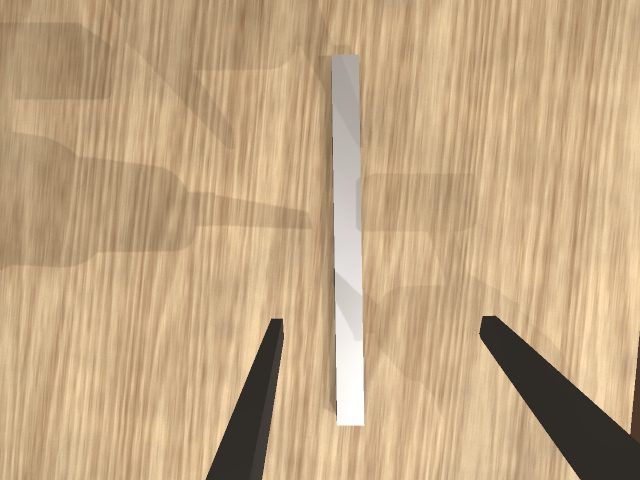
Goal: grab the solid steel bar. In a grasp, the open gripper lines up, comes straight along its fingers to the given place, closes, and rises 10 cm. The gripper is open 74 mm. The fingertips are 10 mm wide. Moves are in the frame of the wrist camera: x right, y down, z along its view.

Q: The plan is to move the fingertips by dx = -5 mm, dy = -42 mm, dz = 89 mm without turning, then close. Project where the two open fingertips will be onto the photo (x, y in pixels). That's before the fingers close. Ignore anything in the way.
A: [291, 225] and [404, 223]

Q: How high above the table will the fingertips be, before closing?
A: 14 mm

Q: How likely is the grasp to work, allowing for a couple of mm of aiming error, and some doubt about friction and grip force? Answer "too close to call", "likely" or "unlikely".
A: too close to call

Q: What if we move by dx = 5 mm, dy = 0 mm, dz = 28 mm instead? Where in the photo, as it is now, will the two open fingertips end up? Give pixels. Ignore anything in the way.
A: [300, 310] and [459, 308]

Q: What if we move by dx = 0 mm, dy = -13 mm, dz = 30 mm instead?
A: [290, 282] and [448, 280]
